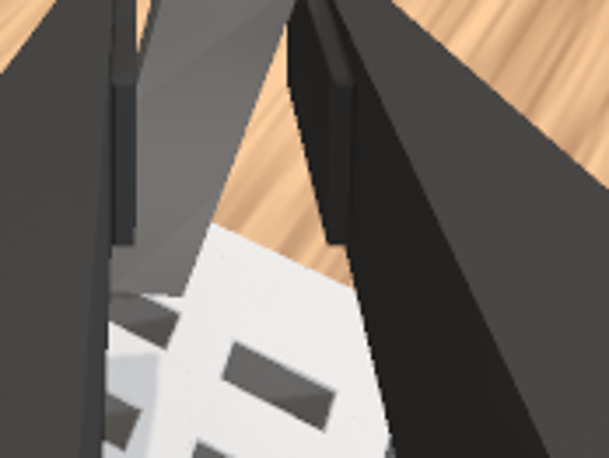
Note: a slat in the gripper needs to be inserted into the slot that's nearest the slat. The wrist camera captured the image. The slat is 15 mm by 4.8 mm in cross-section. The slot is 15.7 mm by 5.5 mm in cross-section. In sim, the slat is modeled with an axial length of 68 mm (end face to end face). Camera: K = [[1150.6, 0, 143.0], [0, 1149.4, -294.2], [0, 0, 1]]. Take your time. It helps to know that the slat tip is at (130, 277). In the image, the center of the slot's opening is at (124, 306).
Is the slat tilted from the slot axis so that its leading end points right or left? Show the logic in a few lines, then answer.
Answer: Leading end at (130, 277)
50 mm back along its center line: (206, 48)
If it were straight, that would be at (155, 96)
The difference has a component of 44.3 px right
At about 8.52 px/mm, that's 44.3 / 8.52 = 5.2 mm
Its top leans asin(5.2 / 50) = 6° that way, so its leading end points left
Answer: Left
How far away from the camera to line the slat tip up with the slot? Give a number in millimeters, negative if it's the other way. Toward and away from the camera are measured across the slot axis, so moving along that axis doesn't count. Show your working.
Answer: Leading end at (130, 277), slot at (124, 306)
Gap along the axis ≈ 10.9 mm
Pushed straight in, it lands at (126, 307)
Its miss has a component of 0.5 px towards the camera
Scale that way ≈ 7.0 px/mm
Offset = 0.5 / 7.0 = 0.1 mm
Answer: 0.1
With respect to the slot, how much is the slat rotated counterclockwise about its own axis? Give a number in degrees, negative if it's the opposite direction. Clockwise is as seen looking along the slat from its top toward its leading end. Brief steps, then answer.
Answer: Across its leading end, its midline runs from (79, 272) to (181, 282)
Matched to the slot, that would run from (84, 252) to (178, 302)
So it's rolled about 24° counterclockwise
Answer: 24
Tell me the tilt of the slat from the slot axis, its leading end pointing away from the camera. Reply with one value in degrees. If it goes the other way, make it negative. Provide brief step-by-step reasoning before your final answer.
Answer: If it were straight, the slat would be seen about 22° from end-on
It's seen about 32° from end-on
Its top leans 32 - 22 = 10° away from the camera, so its leading end points towards the camera
Answer: -10
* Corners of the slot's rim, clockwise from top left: (86, 266), (179, 313), (165, 349), (69, 299)
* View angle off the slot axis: 21 deg
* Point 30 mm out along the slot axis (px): (136, 216)
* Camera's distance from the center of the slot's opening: 19.5 cm
